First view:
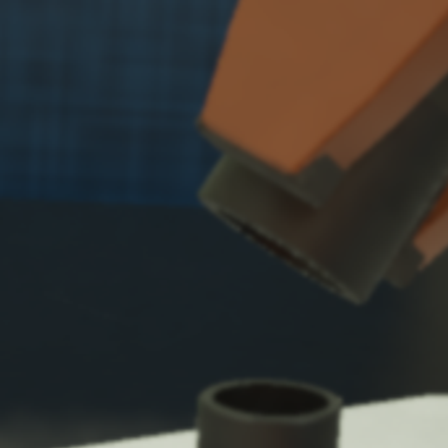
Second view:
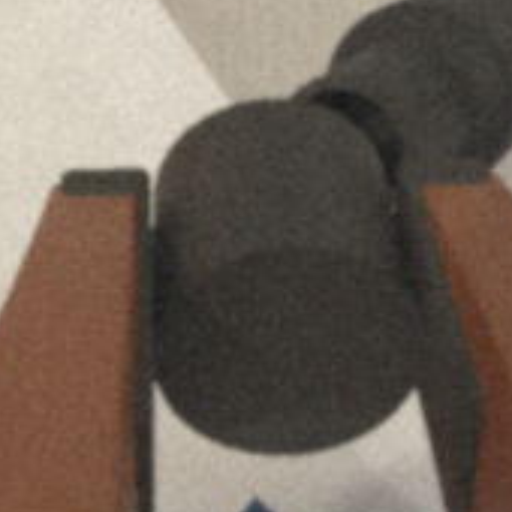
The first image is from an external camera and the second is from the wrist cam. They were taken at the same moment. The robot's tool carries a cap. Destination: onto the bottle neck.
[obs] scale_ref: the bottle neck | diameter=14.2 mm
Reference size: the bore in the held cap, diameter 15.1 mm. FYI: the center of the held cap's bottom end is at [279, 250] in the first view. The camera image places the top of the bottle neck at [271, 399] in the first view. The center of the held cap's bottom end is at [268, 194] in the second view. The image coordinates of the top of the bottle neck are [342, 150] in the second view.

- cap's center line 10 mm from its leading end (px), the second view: [278, 272]
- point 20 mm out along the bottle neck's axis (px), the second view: [255, 208]
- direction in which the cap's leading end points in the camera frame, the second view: [-0.04, -0.46, 0.89]
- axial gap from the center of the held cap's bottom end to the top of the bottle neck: 15.1 mm
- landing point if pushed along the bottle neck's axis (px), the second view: [332, 152]
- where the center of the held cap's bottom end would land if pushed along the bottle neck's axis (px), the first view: [269, 402]
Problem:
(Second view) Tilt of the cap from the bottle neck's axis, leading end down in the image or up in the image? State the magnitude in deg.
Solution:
19° up
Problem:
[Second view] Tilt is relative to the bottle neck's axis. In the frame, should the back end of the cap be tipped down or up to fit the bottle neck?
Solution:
up
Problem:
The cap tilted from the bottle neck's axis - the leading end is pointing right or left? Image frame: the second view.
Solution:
left
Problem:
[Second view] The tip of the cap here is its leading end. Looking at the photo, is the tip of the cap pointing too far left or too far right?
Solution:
It's pointing too far left.
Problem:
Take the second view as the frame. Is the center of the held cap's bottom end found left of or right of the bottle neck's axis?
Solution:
left
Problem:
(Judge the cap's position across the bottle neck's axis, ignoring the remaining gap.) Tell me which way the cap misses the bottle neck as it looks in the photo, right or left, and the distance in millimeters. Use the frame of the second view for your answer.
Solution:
Left, 1.0 millimeters
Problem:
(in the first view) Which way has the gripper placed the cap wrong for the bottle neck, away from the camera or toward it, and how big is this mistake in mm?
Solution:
Toward the camera, 1.0 mm.
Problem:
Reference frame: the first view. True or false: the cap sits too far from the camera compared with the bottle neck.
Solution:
False
